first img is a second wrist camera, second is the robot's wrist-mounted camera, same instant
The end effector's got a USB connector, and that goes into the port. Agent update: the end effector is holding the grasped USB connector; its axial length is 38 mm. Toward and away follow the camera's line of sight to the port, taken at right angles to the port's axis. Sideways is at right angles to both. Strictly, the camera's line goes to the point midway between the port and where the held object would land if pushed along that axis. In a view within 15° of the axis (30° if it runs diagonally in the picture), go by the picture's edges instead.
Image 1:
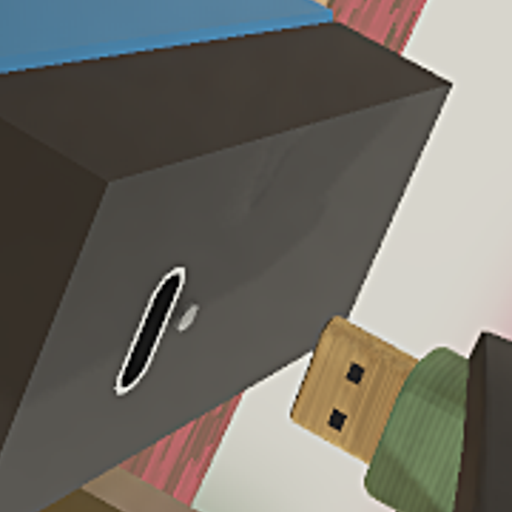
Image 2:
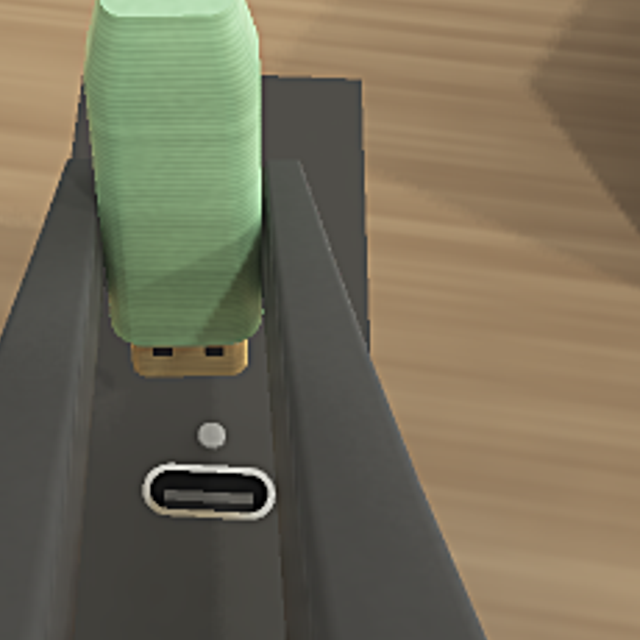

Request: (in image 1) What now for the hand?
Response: Tilt the USB connector's back end 2 deg toward the bottom of the picture, pivoting on its tip. Turn it 3 deg clockwise, as seen from its back end. Move the USB connector 3 mm toward the bottom of the picture and 3 mm to the near side. Then slide it straight in.
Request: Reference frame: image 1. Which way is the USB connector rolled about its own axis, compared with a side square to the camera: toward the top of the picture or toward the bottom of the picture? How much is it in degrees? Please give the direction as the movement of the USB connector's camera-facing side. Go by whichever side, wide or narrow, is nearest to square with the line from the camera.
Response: down, 29 deg
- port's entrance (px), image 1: (150, 330)
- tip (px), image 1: (312, 367)
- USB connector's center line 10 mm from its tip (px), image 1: (440, 438)
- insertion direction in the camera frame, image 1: [-0.85, -0.45, 0.25]
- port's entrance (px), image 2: (209, 491)
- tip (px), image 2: (190, 362)
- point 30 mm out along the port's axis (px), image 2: (210, 250)
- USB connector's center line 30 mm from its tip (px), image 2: (173, 81)
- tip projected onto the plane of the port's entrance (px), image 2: (190, 434)
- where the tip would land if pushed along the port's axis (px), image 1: (193, 294)
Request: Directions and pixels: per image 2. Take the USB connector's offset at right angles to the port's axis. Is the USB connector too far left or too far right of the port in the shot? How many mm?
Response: Left, 1 mm
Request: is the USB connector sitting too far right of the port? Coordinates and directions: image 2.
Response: no
